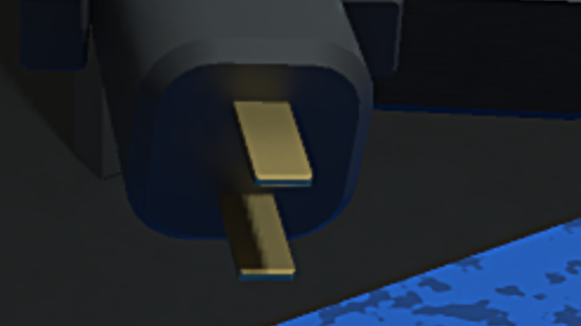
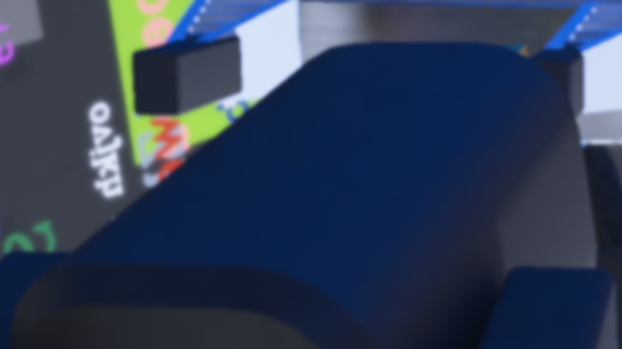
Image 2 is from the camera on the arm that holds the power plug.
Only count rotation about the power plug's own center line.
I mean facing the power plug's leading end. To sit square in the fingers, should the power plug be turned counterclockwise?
yes
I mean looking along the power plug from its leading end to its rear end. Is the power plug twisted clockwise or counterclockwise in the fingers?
clockwise
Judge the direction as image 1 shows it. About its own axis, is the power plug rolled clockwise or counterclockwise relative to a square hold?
clockwise
